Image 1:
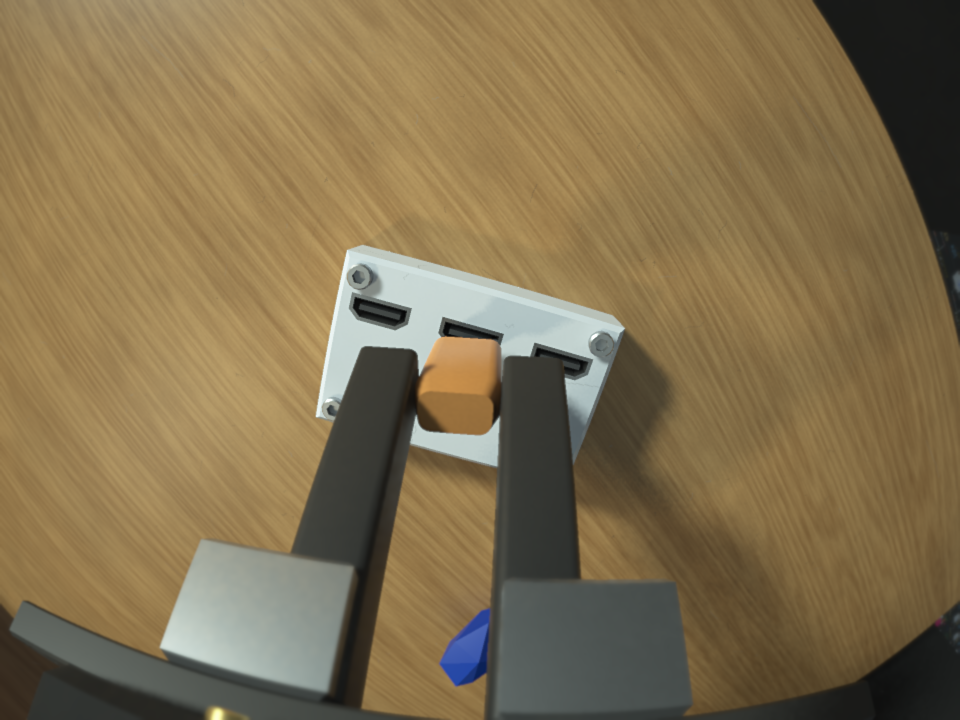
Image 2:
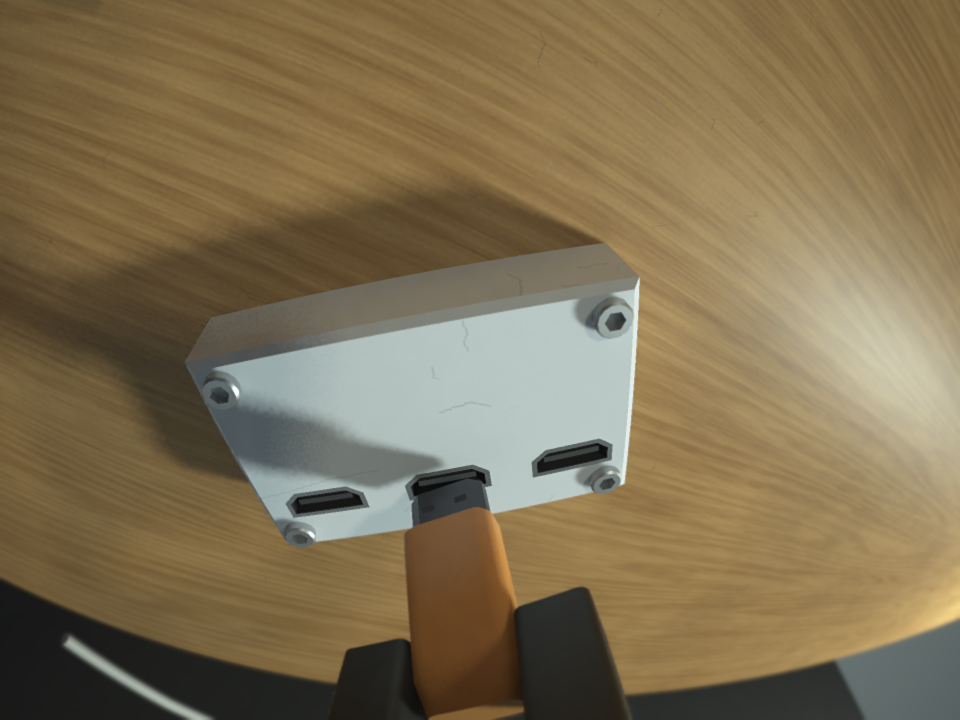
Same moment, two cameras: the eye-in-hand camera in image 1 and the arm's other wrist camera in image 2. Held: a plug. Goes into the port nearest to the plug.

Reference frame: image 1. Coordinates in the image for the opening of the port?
[469, 337]
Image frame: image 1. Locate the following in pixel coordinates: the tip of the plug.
[469, 346]
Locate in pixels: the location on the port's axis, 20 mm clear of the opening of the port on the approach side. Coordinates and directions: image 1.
[464, 361]
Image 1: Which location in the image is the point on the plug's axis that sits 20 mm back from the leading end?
[463, 372]
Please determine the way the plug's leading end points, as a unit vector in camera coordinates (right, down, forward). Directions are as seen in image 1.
[0.04, -0.30, 0.95]
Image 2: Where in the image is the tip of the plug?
[446, 493]
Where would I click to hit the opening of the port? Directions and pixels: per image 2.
[447, 481]
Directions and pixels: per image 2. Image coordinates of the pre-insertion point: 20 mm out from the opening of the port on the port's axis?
[460, 568]
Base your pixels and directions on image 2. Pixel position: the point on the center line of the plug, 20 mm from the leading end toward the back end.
[459, 584]
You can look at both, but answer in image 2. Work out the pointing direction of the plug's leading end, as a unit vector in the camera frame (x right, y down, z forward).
[-0.15, -0.55, 0.82]
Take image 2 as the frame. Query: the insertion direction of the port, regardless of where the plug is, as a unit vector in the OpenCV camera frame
[-0.15, -0.55, 0.82]
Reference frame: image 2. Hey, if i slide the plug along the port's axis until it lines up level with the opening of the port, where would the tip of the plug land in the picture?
[444, 478]
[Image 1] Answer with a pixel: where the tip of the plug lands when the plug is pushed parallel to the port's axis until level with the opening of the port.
[470, 342]
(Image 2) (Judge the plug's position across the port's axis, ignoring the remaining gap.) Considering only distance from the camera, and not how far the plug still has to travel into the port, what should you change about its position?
Move it farther from the camera
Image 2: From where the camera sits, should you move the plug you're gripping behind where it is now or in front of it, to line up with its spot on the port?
Behind
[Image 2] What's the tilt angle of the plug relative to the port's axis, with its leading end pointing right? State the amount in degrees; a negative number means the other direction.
0
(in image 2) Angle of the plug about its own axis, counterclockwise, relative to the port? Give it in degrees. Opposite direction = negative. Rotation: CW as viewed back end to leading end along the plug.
12
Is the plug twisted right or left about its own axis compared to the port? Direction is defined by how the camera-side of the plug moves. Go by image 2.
Left
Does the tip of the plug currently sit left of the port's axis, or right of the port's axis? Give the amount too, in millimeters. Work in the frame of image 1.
0 mm
